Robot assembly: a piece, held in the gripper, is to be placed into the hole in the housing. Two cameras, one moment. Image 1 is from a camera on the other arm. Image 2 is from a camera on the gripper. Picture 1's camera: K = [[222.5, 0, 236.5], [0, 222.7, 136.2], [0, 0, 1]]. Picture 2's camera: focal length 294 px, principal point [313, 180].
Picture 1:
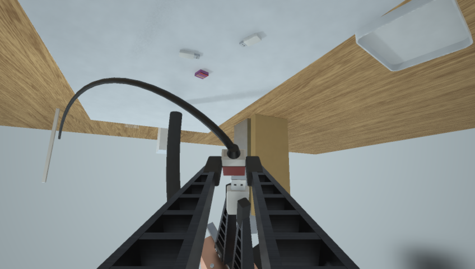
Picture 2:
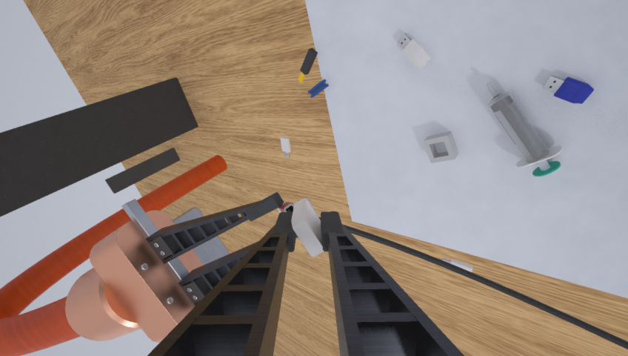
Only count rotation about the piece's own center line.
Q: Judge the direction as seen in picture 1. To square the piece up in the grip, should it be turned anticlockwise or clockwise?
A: anticlockwise
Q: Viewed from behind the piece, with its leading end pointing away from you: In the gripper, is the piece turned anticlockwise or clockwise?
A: anticlockwise
